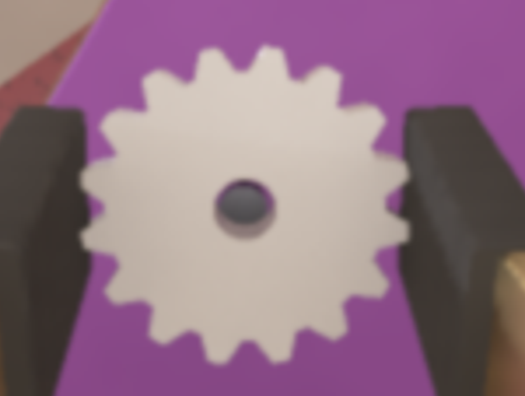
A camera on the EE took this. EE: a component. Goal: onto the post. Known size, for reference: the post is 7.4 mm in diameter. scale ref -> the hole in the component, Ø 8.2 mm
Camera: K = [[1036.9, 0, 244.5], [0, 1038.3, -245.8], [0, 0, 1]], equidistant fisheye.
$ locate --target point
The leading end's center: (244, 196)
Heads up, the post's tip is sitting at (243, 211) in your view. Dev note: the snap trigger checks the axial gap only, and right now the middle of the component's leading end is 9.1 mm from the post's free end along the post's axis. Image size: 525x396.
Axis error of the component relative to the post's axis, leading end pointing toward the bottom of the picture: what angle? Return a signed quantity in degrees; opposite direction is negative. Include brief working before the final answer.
Leading end at (244, 196)
10 mm back along its center line: (245, 207)
If it were straight, that would be at (244, 202)
The difference has a component of 5.4 px toward the bottom of the picture
At about 7.58 px/mm, that's 5.4 / 7.58 = 0.7 mm
Its back end leans asin(0.7 / 10) = 4° that way, so its leading end points toward the top of the picture
So: -4
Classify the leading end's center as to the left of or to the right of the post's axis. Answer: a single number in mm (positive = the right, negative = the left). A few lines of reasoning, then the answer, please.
Leading end at (244, 196), post at (243, 211)
Gap along the axis ≈ 9.1 mm
Pushed straight on, it lands at (244, 192)
Its miss has a component of 1.6 px to the right
Scale that way ≈ 6.87 px/mm
Offset = 1.6 / 6.87 = 0.2 mm
So: +0.2
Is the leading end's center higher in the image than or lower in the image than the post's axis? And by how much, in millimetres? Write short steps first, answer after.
Leading end at (244, 196), post at (243, 211)
Gap along the axis ≈ 9.1 mm
Pushed straight on, it lands at (244, 192)
Its miss has a component of 18.6 px toward the top of the picture
Scale that way ≈ 6.65 px/mm
Offset = 18.6 / 6.65 = 2.8 mm
So: 2.8 mm higher
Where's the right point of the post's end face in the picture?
(268, 210)
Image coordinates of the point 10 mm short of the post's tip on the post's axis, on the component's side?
(243, 217)
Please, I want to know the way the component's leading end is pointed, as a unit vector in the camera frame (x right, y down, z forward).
[0.00, 0.28, 0.96]
